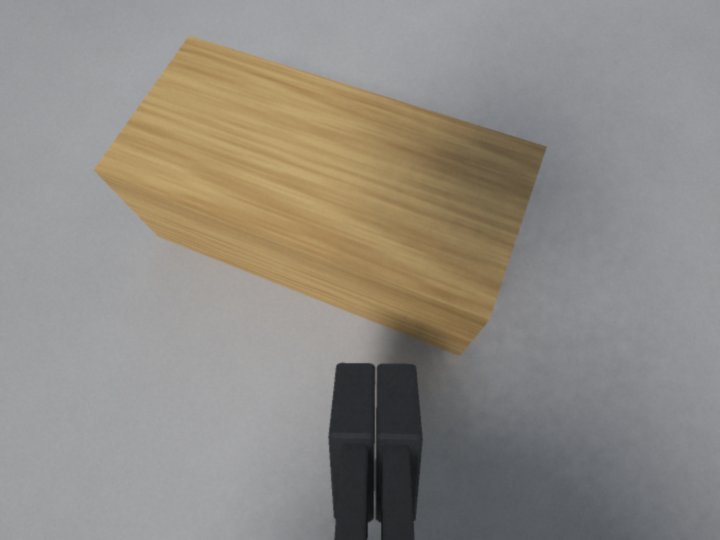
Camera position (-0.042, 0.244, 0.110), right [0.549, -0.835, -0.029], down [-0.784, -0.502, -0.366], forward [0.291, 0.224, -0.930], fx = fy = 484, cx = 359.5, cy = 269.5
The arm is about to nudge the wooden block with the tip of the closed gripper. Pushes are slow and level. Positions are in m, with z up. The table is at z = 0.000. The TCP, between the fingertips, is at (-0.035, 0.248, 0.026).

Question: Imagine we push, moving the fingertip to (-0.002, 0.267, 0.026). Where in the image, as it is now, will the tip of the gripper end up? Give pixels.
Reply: (387, 208)

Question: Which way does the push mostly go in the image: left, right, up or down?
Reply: up

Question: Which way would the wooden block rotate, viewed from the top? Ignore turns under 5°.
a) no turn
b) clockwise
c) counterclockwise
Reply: c
